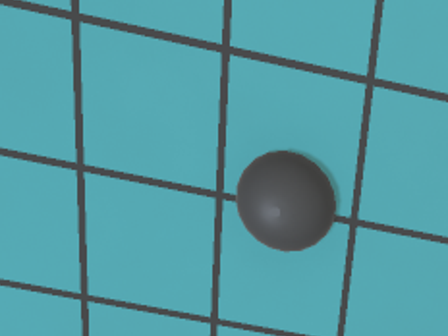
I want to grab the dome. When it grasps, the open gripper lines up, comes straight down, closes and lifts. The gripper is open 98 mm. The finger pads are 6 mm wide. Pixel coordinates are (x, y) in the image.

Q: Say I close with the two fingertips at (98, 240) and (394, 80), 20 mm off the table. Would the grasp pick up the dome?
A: No
